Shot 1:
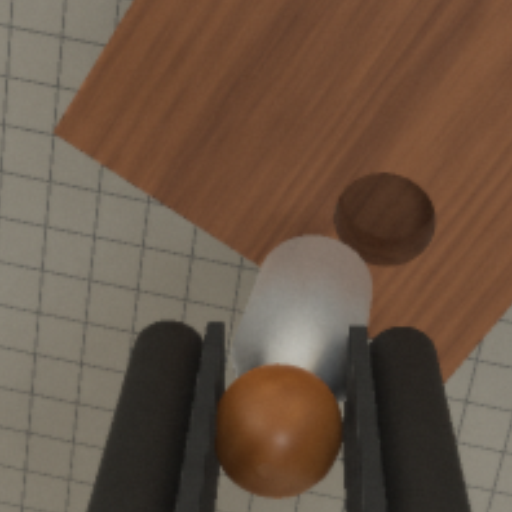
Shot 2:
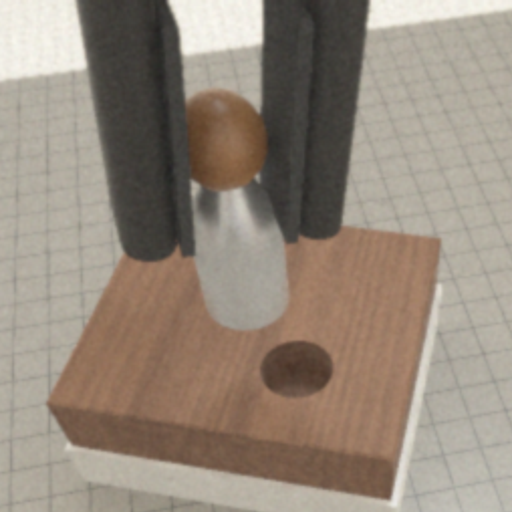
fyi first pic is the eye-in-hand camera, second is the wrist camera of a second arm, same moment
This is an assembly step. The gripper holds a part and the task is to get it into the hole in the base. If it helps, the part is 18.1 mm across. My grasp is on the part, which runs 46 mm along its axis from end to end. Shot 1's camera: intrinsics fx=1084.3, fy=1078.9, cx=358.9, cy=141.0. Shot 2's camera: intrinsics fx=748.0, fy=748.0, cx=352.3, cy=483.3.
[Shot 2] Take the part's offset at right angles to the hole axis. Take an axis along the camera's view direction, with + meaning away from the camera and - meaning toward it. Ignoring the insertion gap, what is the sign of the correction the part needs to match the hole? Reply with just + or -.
+
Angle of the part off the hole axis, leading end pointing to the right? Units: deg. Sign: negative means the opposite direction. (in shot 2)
-1
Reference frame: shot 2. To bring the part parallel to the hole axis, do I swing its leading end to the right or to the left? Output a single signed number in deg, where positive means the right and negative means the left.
1
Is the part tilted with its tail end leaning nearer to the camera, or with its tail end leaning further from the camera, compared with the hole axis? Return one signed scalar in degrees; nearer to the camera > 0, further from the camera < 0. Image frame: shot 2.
1
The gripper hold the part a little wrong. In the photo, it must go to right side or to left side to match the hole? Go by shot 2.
Right side
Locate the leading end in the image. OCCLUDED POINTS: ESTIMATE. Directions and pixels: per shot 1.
x=315, y=285
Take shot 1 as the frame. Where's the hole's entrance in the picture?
x=384, y=220
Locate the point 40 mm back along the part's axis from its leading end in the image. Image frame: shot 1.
x=275, y=438
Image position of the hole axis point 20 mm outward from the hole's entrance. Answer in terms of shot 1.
x=375, y=269
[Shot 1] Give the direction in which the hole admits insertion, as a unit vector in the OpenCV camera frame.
[0.10, -0.33, 0.94]
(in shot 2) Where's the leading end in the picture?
x=247, y=299
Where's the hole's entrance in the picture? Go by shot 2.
x=296, y=368
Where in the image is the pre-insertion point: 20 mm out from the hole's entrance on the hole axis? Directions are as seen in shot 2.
x=289, y=312
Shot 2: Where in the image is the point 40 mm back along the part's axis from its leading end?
x=218, y=132
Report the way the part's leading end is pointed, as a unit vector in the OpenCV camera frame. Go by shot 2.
[0.00, 0.50, 0.86]
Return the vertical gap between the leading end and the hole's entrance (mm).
27.2 mm
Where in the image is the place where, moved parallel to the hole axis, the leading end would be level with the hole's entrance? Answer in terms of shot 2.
x=263, y=379
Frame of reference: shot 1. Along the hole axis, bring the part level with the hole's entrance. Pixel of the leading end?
x=336, y=217
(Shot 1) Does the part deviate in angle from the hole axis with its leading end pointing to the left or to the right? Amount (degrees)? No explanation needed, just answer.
Left, 1°
